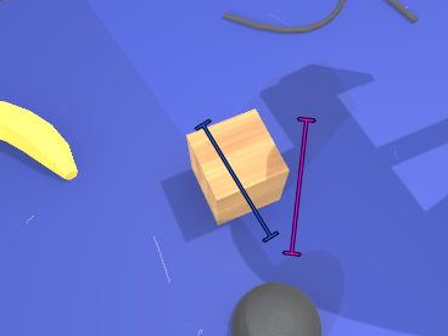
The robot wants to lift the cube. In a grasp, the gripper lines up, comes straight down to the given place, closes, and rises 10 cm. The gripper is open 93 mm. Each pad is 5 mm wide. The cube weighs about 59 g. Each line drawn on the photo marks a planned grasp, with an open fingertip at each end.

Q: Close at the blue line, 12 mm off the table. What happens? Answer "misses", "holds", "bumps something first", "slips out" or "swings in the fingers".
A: holds
